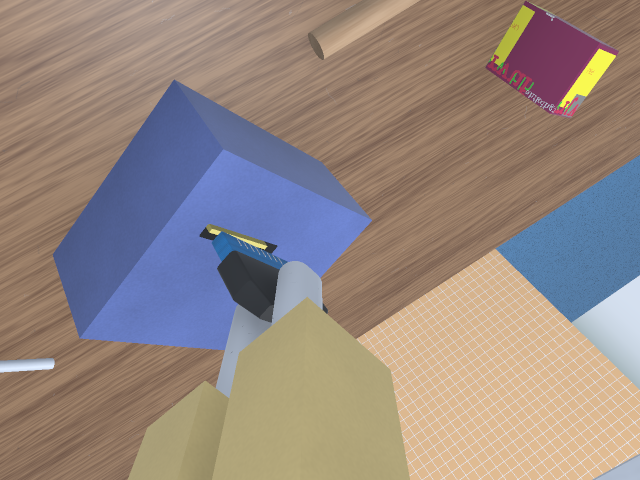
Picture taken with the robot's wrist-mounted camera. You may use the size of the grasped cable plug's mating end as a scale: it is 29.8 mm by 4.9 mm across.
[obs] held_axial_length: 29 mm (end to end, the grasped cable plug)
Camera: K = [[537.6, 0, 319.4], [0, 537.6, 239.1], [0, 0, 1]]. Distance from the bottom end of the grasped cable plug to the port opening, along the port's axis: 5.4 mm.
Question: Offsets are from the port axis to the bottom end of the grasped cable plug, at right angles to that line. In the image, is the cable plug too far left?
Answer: No
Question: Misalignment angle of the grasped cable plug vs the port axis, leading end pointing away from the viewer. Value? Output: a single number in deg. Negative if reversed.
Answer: 6
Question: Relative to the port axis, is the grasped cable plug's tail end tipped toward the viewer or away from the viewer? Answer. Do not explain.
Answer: Toward
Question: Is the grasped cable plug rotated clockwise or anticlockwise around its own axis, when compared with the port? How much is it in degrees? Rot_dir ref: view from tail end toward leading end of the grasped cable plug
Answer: Clockwise, 4 degrees
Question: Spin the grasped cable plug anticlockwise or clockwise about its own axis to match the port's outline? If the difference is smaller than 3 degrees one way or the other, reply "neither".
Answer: Anticlockwise
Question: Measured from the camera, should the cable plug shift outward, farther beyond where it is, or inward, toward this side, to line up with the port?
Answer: Inward
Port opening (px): (241, 241)
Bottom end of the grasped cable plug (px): (252, 253)
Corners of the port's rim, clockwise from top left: (208, 223), (278, 245), (268, 256), (198, 236)
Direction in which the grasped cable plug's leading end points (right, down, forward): [-0.46, -0.61, 0.65]
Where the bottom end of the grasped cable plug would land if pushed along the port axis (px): (244, 241)
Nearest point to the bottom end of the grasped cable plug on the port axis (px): (248, 253)
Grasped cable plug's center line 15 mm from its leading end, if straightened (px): (275, 288)
